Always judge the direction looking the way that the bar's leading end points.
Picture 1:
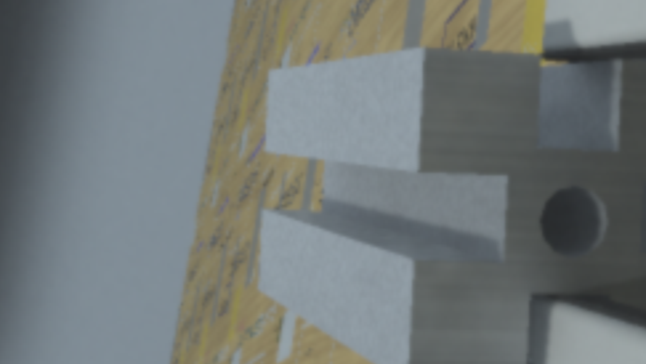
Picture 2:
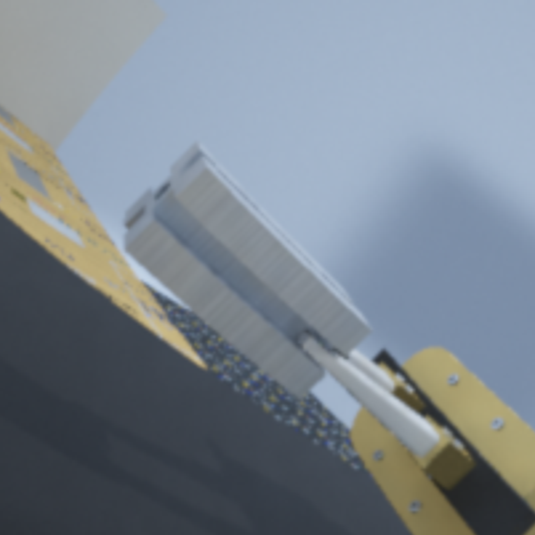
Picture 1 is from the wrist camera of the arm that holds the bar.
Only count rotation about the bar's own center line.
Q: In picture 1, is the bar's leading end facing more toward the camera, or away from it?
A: away
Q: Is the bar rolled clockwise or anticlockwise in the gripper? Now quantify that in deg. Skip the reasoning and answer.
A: anticlockwise, 3 degrees
